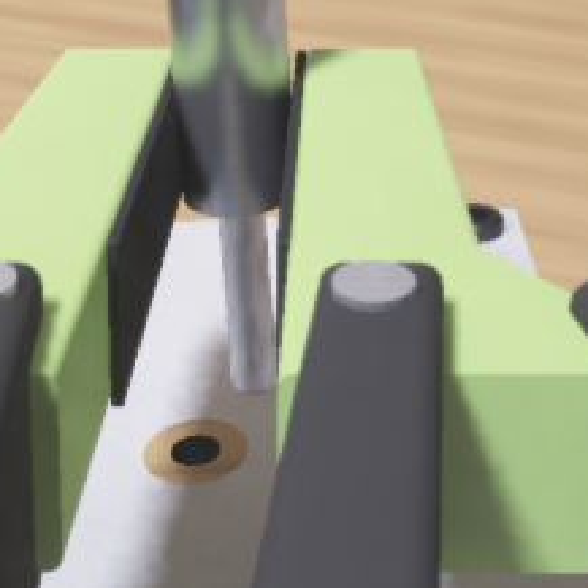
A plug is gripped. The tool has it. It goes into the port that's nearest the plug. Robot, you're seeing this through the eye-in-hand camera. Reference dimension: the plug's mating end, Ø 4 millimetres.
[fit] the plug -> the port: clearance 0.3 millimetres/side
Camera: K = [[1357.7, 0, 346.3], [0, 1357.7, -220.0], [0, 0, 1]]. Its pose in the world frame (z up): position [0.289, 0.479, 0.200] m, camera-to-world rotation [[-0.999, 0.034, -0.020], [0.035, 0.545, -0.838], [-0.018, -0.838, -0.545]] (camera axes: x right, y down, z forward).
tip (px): (254, 384)
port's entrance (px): (195, 450)
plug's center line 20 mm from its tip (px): (238, 168)
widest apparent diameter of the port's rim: 51 px
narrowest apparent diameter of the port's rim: 31 px
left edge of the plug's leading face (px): (238, 386)
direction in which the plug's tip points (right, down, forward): [0.06, 0.98, 0.17]
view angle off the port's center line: 56.9 deg
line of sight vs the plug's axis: 56.6 deg
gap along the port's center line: 8.5 mm
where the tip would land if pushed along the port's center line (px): (258, 475)
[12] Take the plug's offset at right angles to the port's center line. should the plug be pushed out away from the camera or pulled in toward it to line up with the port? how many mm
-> pushed out away from the camera, 4.4 mm
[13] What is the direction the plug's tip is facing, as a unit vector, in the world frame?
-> [-0.03, 0.40, -0.92]
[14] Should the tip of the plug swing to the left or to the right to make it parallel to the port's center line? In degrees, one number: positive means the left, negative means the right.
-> +1.7
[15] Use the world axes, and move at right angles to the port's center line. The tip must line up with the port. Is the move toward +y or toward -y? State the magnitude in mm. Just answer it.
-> 3.5 mm -y
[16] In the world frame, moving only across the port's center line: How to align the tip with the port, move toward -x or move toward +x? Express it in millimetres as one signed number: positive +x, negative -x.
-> +5.8
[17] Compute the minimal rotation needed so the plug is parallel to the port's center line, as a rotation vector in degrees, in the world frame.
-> [3, -1, -1]
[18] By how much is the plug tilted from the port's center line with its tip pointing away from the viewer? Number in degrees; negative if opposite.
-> +2.4
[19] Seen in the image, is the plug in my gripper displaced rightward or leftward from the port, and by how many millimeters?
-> Rightward, 5.4 mm
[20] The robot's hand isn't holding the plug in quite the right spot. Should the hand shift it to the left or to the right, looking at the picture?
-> It should shift it to the left.
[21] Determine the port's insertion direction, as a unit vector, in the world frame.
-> [0.00, 0.44, -0.90]
